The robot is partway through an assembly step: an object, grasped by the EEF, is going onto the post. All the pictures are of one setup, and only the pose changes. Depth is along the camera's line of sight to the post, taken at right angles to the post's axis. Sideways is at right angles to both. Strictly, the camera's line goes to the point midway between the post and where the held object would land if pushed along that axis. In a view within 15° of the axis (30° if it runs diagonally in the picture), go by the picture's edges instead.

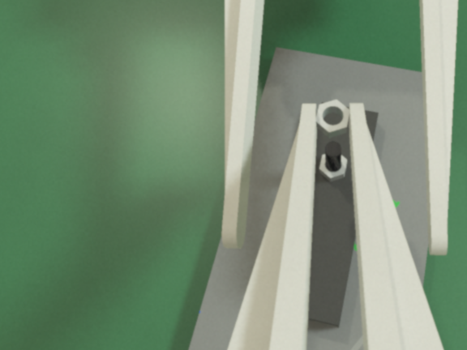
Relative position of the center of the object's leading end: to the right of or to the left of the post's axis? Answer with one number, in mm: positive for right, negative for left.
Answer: 0.0

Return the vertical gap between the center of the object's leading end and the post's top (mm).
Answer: 24.0

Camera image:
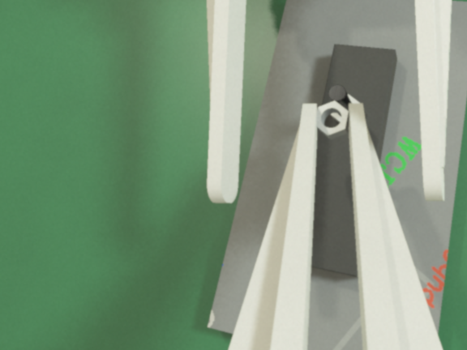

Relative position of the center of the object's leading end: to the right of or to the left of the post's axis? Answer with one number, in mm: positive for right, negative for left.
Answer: -5.5

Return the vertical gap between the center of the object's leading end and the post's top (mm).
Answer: 4.4

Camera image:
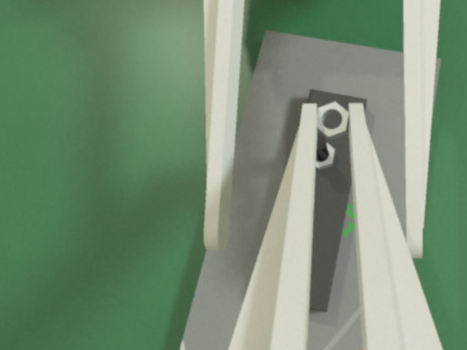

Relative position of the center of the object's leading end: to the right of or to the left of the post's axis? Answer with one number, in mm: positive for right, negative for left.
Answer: 6.3

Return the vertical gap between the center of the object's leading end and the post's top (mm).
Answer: 23.0

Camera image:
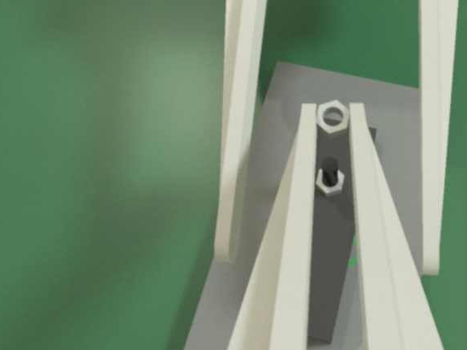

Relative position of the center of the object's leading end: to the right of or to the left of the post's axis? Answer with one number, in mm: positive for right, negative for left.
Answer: 1.3

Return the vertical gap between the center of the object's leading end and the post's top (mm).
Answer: 26.6

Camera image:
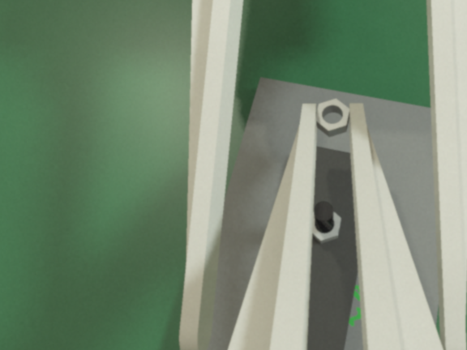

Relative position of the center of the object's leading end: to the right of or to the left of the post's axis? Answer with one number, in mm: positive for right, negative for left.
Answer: 3.8

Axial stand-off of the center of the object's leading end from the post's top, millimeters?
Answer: Hard to tell from nearly end-on: about 0 to 16 mm. A side view would settle it.
